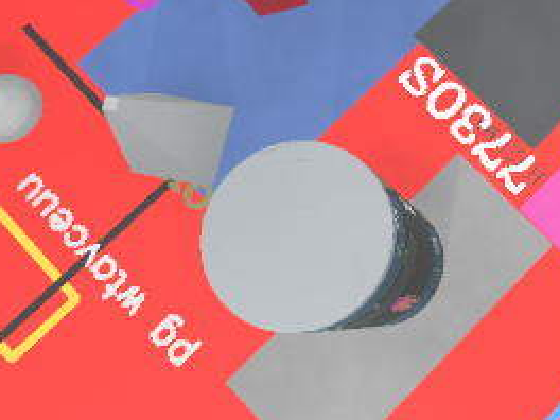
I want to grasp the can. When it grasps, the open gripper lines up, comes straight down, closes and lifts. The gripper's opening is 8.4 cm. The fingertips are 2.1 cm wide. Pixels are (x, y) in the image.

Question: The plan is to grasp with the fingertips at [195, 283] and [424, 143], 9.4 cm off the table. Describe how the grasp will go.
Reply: It's held firmly, and lifts cleanly.
